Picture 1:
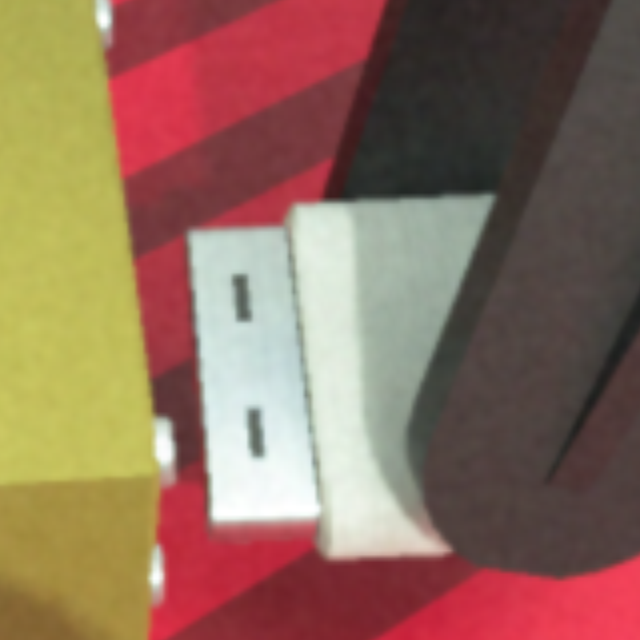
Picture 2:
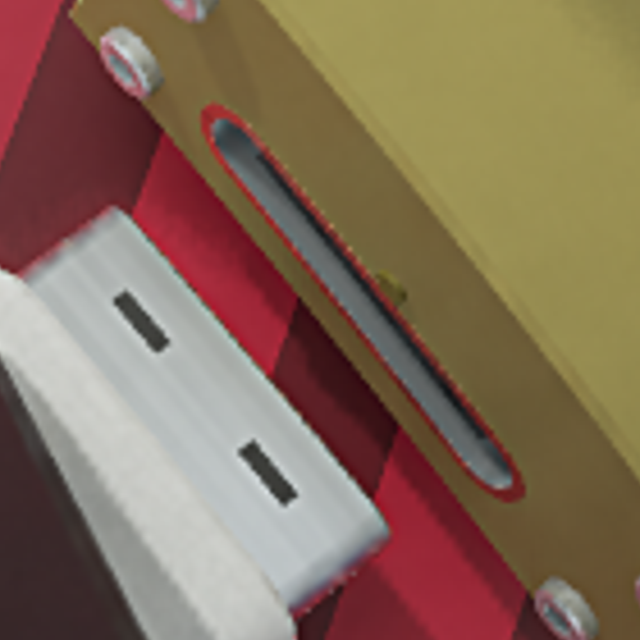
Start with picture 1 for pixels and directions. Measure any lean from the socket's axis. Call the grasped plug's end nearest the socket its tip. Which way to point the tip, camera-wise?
Toward the camera.
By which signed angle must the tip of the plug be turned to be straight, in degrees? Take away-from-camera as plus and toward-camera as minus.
-3°
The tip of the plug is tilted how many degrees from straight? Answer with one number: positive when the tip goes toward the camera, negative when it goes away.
-3°
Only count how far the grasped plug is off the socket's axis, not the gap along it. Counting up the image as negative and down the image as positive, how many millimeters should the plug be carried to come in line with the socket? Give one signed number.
-4.1 mm
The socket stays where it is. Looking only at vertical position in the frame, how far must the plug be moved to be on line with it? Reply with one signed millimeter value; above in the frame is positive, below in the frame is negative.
+4.1 mm
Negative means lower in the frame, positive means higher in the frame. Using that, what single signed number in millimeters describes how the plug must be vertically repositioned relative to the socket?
+4.1 mm
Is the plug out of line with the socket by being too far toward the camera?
No
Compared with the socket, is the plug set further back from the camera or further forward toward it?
Further back
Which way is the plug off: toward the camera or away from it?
Away from the camera, 3.7 mm.
